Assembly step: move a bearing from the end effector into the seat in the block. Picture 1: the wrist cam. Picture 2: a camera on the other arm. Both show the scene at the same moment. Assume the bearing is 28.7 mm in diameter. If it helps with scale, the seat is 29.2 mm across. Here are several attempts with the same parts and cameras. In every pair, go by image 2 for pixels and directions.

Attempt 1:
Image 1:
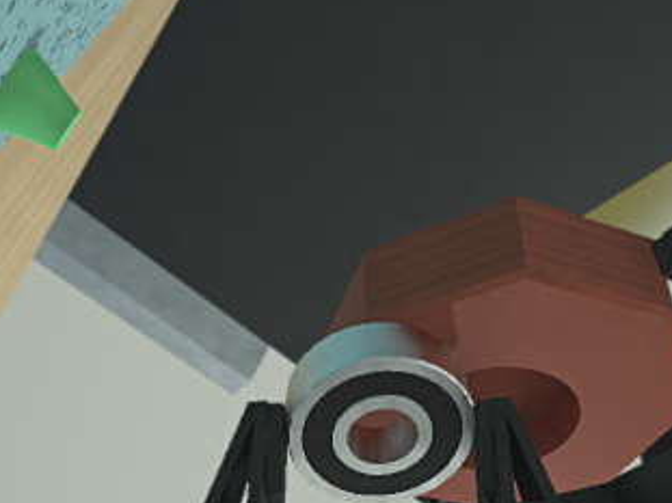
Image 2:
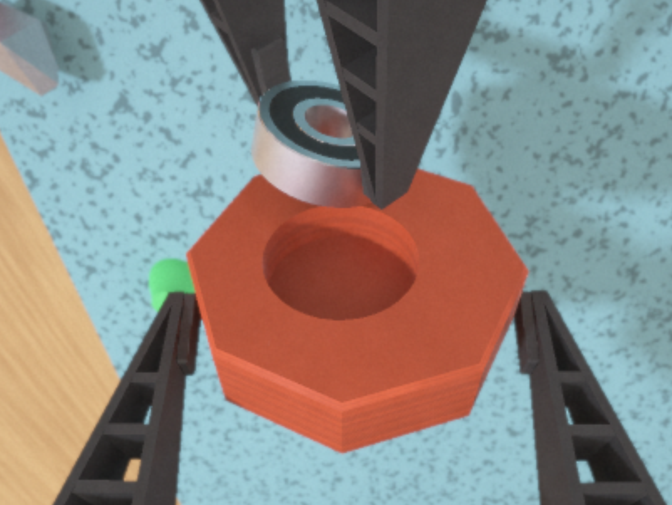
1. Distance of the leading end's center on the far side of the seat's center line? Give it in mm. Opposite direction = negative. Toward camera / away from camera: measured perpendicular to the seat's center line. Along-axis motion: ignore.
23.0
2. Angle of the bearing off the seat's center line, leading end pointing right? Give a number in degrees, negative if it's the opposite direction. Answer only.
-15
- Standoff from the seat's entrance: 3.9 mm

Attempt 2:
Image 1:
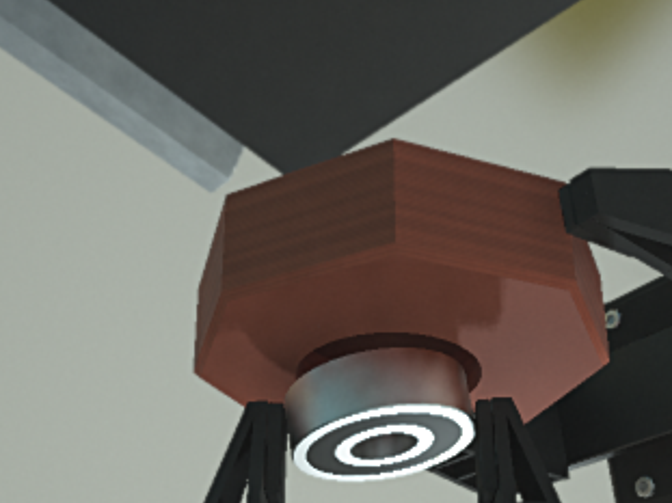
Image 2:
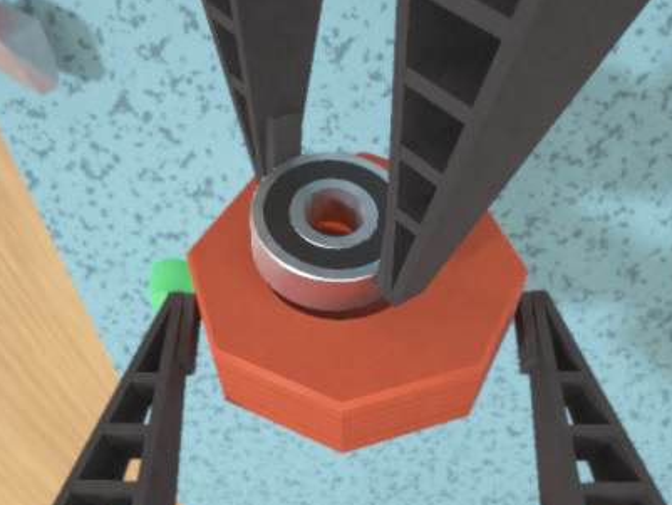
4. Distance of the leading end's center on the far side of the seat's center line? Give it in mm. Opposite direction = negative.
1.2
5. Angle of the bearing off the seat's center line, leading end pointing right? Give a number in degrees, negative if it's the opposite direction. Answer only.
-6
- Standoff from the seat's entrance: 2.3 mm
